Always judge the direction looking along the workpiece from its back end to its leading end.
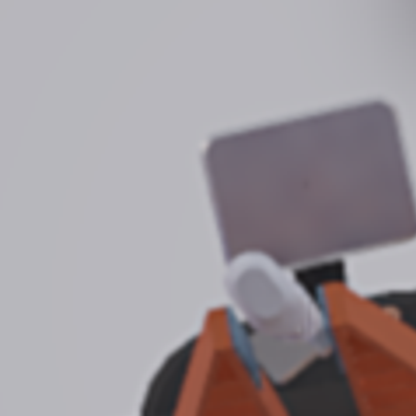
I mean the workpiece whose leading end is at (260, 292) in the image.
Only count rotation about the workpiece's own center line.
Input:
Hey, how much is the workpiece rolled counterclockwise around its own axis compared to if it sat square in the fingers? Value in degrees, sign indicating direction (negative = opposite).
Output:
-28
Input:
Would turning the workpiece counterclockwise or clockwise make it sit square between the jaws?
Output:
Counterclockwise
